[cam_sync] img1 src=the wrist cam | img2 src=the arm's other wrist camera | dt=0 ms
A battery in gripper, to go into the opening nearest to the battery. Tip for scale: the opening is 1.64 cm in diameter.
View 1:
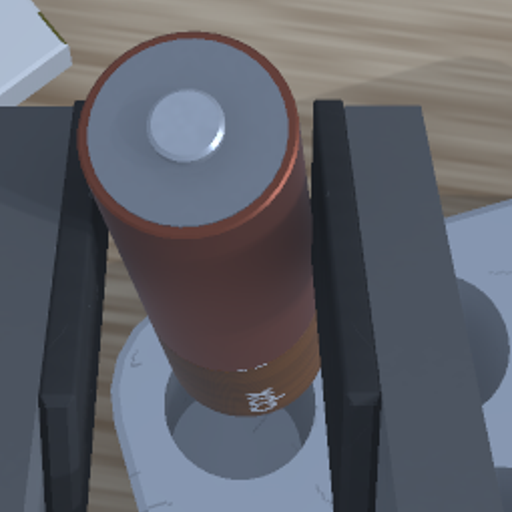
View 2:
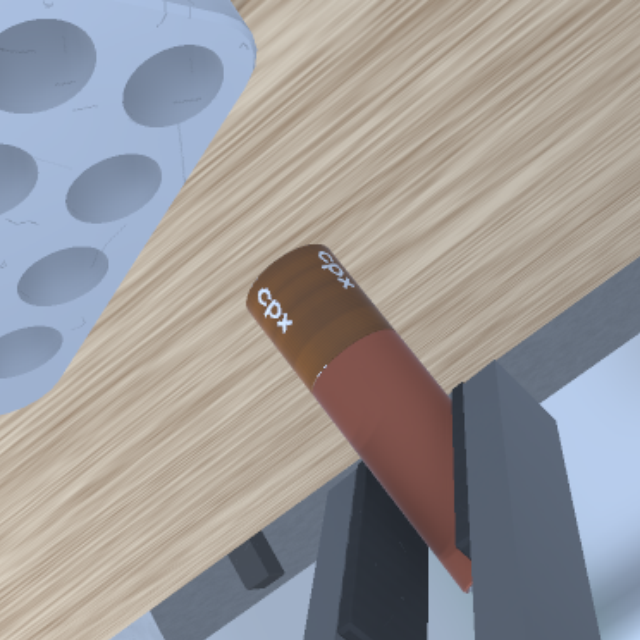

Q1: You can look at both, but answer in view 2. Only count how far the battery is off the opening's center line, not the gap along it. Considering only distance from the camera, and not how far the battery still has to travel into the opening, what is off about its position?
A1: It is too close to the camera
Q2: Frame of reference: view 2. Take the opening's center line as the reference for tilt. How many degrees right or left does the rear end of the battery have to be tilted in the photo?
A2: 6.0° left.
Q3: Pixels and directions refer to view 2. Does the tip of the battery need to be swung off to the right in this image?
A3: Yes.
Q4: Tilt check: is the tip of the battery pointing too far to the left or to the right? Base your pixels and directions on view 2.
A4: left
